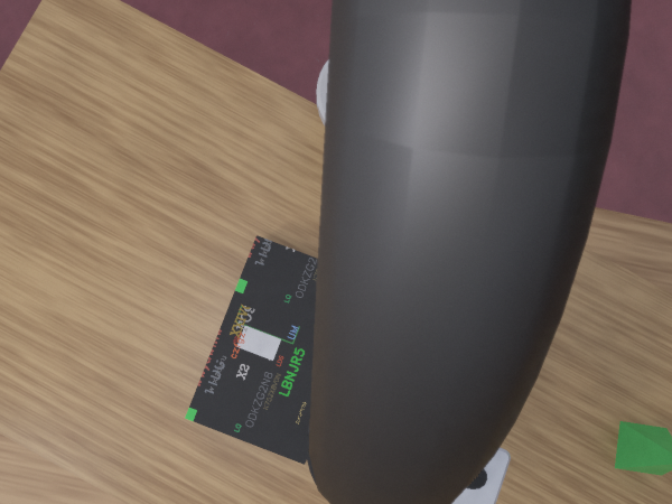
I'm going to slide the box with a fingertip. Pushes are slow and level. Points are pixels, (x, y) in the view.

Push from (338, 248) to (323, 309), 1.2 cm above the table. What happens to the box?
It slides, and turns clockwise by about 5° (seen from above).
